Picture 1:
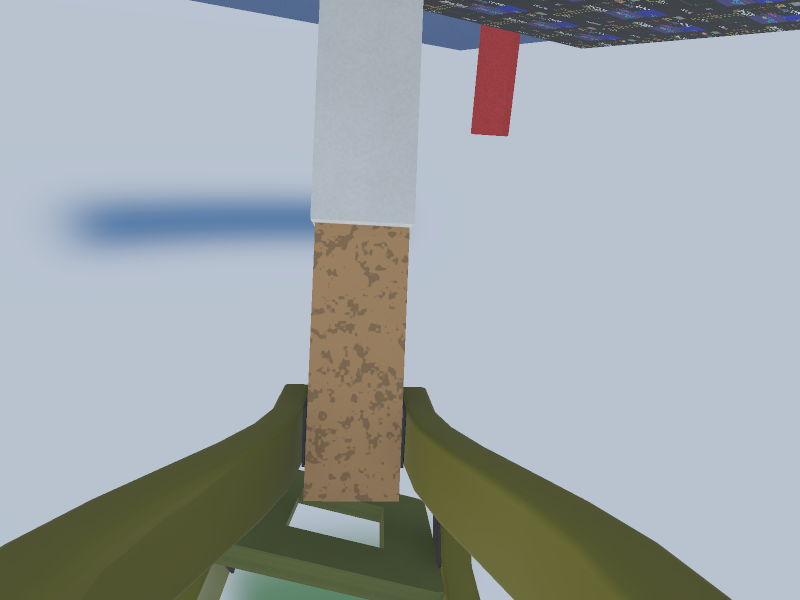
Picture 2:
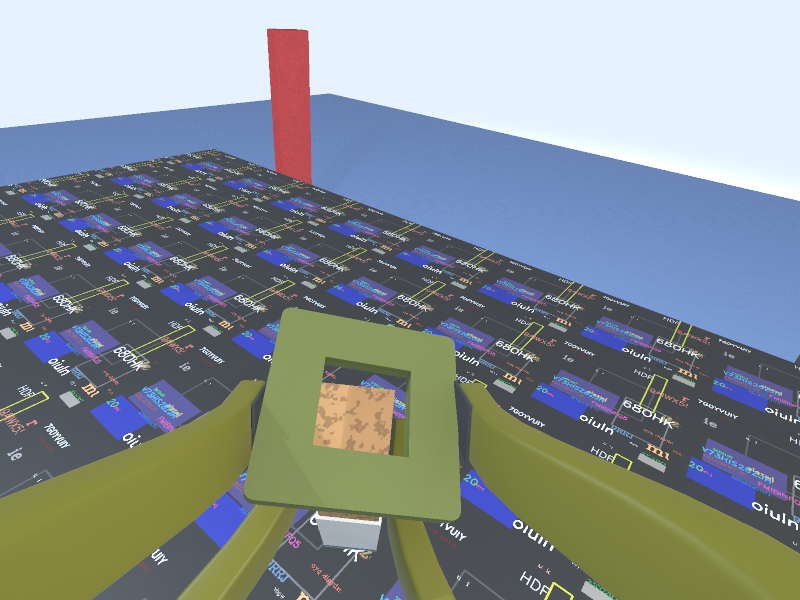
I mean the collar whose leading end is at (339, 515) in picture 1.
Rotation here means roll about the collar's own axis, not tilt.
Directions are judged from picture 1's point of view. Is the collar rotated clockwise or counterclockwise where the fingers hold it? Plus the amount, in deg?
3 deg counterclockwise

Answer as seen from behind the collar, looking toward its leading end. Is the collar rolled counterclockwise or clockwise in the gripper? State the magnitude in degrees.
3 deg clockwise
